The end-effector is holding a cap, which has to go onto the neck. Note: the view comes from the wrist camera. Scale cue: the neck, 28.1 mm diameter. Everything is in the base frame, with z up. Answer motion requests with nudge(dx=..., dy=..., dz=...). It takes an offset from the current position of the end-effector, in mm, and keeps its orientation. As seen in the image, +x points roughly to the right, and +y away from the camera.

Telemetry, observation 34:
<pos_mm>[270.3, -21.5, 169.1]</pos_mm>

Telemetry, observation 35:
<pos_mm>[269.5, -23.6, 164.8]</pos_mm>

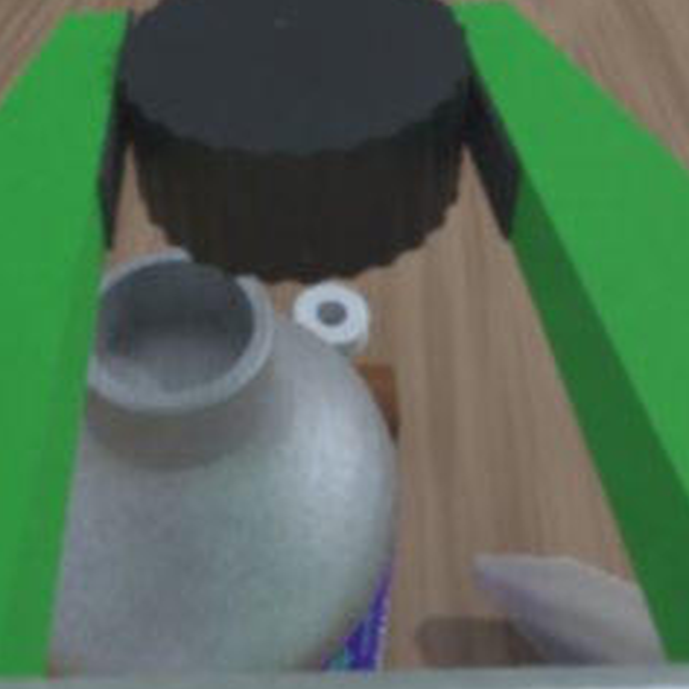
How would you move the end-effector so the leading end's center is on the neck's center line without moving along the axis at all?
nudge(dx=-15.8, dy=13.0, dz=0.0)
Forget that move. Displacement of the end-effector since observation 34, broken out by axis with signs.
[-0.8, -2.1, -4.3]
